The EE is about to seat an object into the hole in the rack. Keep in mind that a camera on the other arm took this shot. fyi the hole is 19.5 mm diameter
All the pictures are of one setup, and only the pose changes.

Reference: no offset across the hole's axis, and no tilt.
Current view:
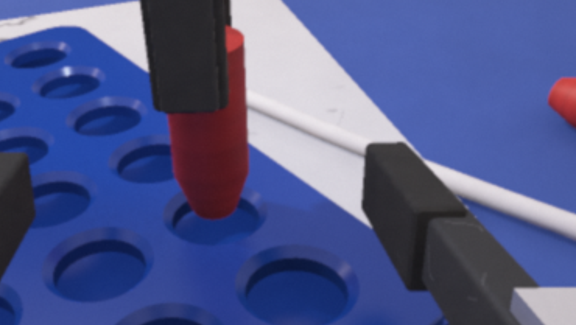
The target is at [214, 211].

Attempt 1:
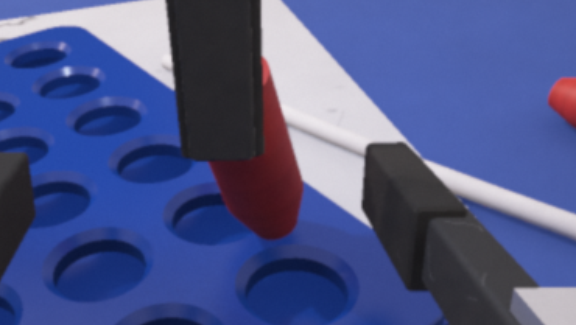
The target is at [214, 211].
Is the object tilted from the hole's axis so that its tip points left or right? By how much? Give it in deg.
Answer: Right, 13.1°

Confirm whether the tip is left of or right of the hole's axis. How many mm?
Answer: Right, 13 mm

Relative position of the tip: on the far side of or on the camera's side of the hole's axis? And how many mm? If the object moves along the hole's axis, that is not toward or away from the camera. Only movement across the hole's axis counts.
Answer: Camera's side, 7 mm

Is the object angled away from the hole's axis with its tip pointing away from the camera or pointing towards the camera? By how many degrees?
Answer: Away, 11.2°

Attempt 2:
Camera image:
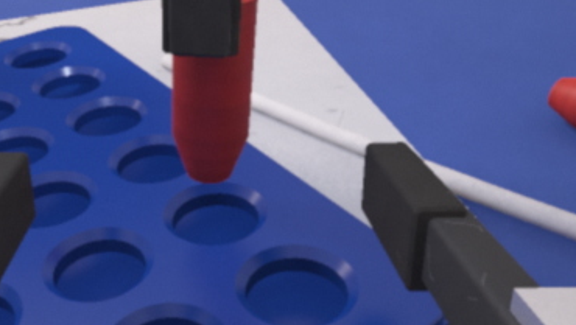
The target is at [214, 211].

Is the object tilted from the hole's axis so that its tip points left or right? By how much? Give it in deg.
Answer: Left, 5.6°

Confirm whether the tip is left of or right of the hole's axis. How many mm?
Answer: Left, 1 mm

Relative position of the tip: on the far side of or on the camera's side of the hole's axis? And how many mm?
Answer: Far side, 2 mm

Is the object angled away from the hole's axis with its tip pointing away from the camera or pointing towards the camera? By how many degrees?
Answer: Towards, 2.7°

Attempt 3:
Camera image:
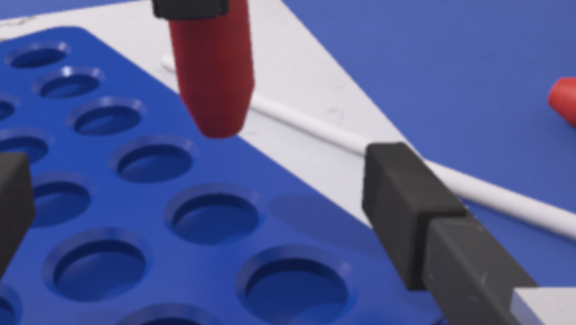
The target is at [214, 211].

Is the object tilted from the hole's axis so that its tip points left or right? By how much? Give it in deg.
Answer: Right, 2.7°

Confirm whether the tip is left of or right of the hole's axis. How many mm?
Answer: Right, 3 mm

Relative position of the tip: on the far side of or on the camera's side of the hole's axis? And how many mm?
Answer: Far side, 8 mm

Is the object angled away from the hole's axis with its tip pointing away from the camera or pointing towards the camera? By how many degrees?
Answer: Towards, 0.4°

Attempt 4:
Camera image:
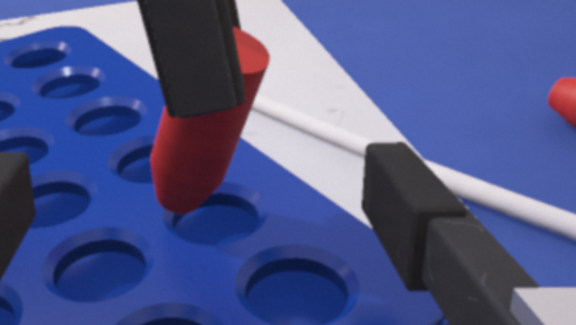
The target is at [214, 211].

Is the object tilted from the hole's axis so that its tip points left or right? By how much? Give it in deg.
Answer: Left, 18.5°

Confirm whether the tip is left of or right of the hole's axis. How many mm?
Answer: Left, 8 mm

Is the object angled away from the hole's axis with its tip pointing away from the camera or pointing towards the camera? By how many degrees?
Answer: Away, 9.2°

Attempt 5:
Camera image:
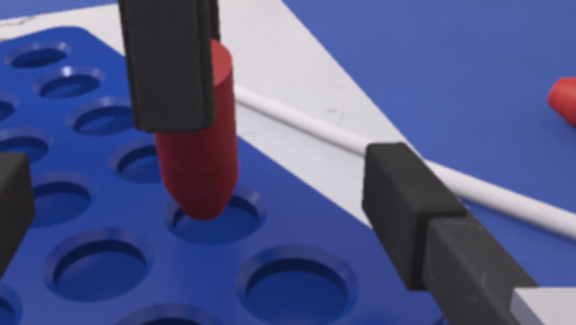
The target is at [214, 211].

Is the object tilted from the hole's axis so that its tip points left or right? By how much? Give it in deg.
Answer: Right, 1.1°

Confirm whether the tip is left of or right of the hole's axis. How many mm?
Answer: Left, 2 mm

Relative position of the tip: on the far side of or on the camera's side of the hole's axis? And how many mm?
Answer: 0 mm

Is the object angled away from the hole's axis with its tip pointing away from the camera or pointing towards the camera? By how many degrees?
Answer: Away, 14.1°

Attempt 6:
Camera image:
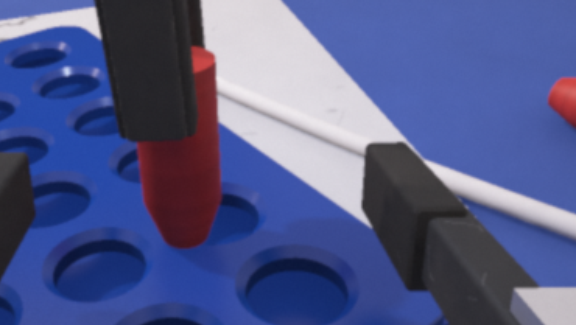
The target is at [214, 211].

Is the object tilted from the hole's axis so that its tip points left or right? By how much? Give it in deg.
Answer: Left, 1.4°

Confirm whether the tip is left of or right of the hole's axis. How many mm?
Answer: Left, 7 mm

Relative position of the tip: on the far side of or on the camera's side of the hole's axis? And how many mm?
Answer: Camera's side, 8 mm

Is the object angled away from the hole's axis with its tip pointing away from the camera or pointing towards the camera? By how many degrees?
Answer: Towards, 3.8°

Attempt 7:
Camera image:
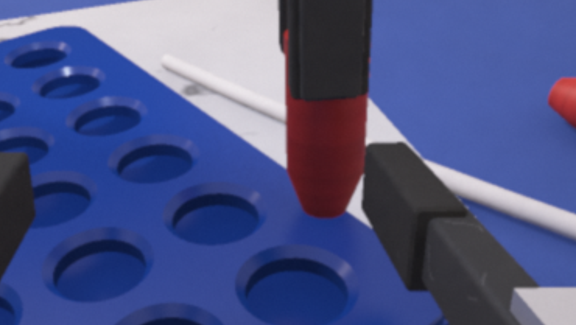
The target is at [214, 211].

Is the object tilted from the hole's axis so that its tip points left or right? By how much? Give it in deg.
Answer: Right, 0.6°

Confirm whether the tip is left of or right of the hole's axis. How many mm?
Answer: Right, 24 mm

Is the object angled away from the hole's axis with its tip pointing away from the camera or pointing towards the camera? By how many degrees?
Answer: Towards, 4.0°
